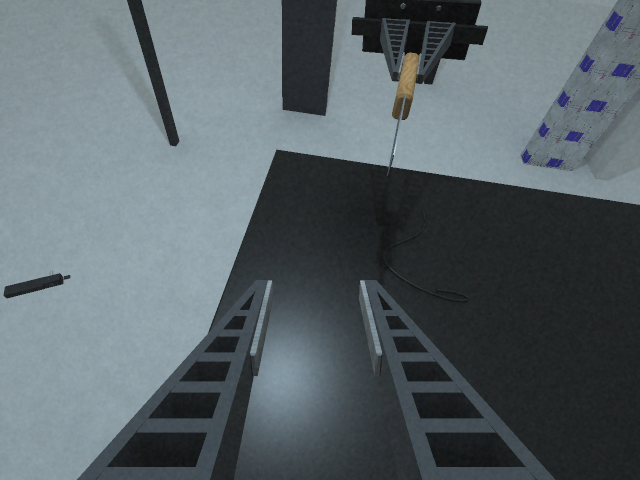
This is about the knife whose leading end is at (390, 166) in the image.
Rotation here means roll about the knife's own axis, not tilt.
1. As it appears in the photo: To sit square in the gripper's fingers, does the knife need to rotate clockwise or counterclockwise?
Counterclockwise
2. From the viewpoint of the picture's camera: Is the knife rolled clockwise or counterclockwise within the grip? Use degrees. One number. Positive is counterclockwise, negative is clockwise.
-4
